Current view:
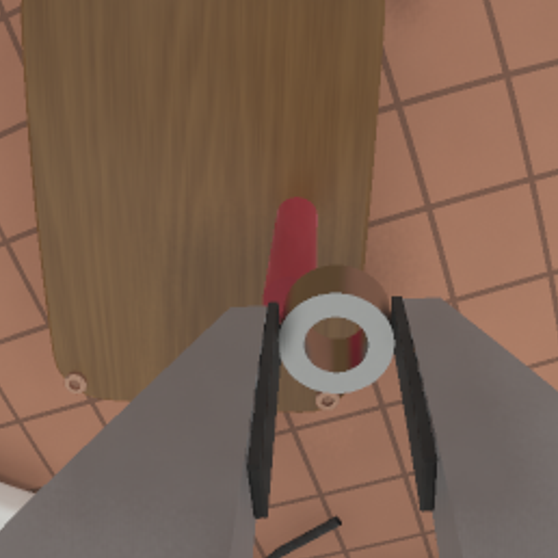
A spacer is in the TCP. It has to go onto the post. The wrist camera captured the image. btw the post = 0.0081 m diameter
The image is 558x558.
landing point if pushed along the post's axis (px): (336, 296)
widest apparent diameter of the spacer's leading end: 107 px
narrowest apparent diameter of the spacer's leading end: 94 px
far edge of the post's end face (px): (288, 324)
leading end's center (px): (336, 313)
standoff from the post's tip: 5.6 mm
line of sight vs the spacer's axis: 28 deg
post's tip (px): (289, 301)
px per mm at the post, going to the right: 6.6
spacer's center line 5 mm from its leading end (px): (336, 330)
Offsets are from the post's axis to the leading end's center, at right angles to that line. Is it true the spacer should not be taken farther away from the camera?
No
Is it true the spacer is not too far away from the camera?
Yes
